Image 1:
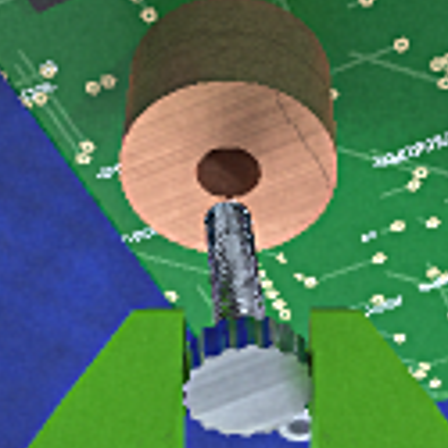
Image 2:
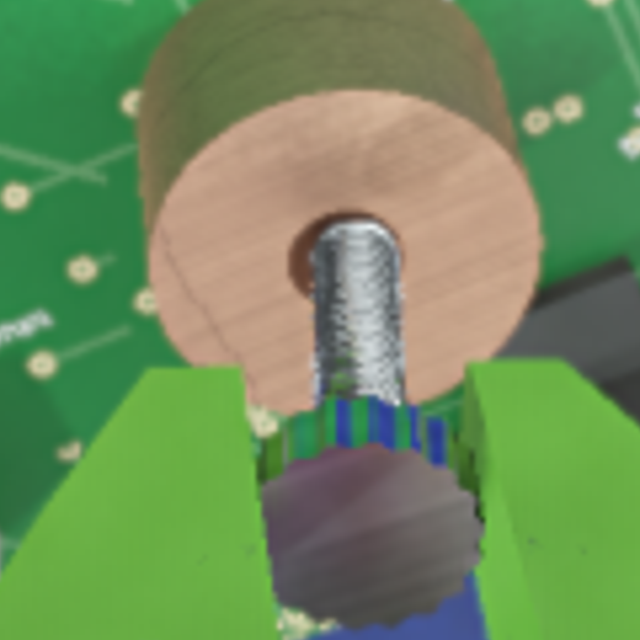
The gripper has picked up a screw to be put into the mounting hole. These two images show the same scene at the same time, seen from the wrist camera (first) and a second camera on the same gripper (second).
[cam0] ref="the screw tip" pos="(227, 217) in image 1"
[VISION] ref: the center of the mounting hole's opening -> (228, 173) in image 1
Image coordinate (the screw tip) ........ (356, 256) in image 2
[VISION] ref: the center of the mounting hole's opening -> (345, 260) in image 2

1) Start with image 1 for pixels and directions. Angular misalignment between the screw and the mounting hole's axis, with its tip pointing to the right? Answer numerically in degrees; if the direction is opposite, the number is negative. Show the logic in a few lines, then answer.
Tip at (227, 217)
10 mm back along its center line: (237, 299)
If it were straight, that would be at (225, 301)
The difference has a component of 11.7 px to the right
At about 12.99 px/mm, that's 11.7 / 12.99 = 0.9 mm
Its back end leans asin(0.9 / 10) = 5° that way, so its tip points to the left
Answer: -5
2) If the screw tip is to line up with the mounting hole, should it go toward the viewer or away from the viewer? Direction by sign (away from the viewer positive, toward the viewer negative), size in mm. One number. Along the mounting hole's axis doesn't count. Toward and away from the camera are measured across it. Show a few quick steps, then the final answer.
Image 1: tip at (227, 217), mounting hole at (228, 173)
Image 2: tip at (356, 256), mounting hole at (345, 260)
Let g be the gap along the axis, d the offset away from image 1's camera, and s the offset to the right in image 1
s ≈ 0.0 mm
In image 1 it looks 3.7 mm out along the axis: 0.62 g + 0.79 d = 3.7
In image 2 it looks -0.1 mm out along the axis: 0.56 g - 0.81 d - 0.19 s = -0.1
Solving: g = 3.1 mm, d = 2.3 mm
Answer: -2.3
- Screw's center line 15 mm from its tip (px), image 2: (361, 462)
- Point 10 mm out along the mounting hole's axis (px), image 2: (369, 386)
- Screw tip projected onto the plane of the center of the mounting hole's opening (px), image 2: (349, 219)
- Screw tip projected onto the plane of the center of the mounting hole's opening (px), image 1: (228, 194)
